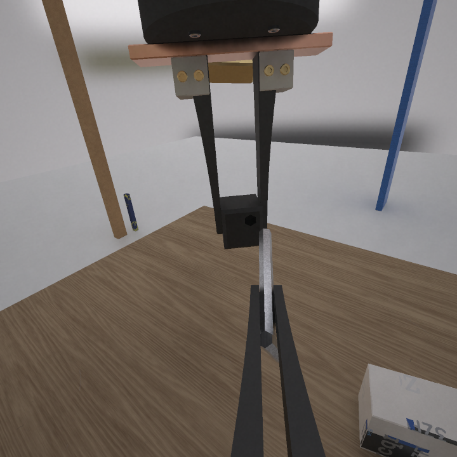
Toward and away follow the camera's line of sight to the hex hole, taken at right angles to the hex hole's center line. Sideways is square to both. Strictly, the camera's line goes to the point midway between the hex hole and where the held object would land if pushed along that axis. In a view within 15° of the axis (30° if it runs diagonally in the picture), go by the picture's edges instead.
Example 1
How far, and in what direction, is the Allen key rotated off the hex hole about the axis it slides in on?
21.1 degrees counterclockwise
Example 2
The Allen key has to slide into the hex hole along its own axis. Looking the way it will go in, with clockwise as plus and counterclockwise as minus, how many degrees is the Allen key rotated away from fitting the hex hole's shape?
-21.1°
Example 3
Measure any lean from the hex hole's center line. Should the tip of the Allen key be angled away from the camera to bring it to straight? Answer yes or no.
yes
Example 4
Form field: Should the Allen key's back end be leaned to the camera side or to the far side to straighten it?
The back end should be leaned 18.3° to the camera side.
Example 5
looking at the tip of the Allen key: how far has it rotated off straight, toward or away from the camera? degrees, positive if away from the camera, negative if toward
-18.3°
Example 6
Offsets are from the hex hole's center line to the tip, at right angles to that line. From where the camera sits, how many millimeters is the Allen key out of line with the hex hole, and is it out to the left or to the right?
5.2 mm, to the right
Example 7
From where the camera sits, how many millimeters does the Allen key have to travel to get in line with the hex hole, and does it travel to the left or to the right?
5.2 mm, to the left
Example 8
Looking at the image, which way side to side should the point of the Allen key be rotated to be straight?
Left
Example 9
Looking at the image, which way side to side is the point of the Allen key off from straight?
Right
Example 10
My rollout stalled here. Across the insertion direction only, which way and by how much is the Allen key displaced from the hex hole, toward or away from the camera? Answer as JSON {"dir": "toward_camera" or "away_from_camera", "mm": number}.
{"dir": "away_from_camera", "mm": 5.9}
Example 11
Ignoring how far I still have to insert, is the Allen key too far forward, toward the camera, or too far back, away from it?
It's too far back.
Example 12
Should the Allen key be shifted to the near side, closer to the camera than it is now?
Yes
